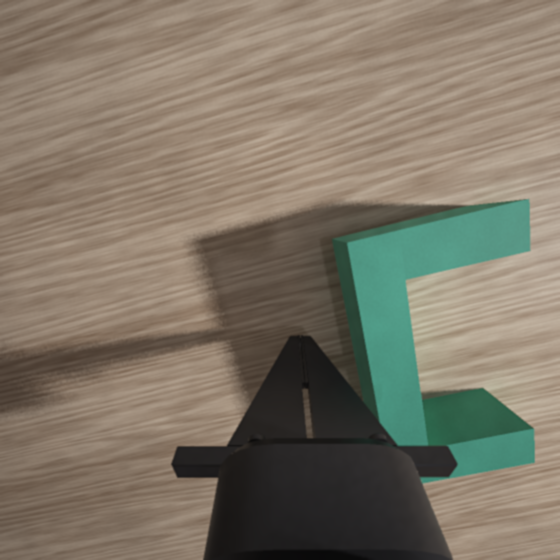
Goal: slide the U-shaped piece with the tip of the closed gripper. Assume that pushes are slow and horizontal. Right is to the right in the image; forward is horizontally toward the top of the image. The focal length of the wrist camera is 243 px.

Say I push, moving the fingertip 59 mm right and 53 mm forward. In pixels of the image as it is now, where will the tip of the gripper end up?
(425, 236)

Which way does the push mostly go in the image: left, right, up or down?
right

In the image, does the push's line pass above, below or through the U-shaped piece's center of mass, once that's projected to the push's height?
Above it

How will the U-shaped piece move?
It slides, and turns clockwise by about 30° (seen from above).

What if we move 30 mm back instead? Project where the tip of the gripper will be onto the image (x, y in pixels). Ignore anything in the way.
(299, 387)

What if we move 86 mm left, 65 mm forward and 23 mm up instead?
(82, 207)

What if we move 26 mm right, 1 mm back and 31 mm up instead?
(370, 373)
